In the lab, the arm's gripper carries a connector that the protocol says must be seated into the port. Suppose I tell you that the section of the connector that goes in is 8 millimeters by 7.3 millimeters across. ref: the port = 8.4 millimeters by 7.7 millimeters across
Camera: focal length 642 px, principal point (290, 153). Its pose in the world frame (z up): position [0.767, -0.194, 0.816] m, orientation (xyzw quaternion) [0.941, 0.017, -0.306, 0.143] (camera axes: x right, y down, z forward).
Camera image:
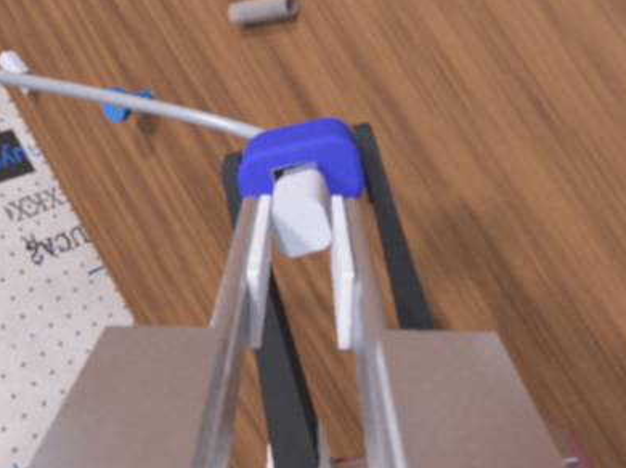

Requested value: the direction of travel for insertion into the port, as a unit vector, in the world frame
[-0.56, 0.00, -0.83]
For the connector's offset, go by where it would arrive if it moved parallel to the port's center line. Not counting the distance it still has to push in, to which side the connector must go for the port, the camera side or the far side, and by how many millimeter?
To the far side, 1 mm.
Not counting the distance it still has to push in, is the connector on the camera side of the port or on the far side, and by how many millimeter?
On the camera side, 1 mm.
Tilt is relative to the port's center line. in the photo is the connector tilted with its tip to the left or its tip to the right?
right
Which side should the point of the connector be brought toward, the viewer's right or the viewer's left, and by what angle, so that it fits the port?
The viewer's left, 2°
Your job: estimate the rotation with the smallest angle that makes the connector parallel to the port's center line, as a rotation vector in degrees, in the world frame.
[1, 2, -1]
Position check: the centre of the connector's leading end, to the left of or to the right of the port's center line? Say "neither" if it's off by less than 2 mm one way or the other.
Right
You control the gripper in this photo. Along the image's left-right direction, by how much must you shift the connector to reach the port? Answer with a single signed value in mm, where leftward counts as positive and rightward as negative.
+3 mm
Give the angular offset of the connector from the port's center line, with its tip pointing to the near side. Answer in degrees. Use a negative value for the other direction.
-2
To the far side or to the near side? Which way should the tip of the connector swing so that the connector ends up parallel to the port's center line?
Near side
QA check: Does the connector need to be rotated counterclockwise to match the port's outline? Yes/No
No
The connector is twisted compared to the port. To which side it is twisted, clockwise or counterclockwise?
Counterclockwise
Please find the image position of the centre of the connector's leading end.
(304, 179)
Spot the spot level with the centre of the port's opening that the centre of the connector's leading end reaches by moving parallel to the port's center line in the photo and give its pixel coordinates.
(304, 178)
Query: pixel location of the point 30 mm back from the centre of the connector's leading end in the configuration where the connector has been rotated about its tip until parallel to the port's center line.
(305, 229)
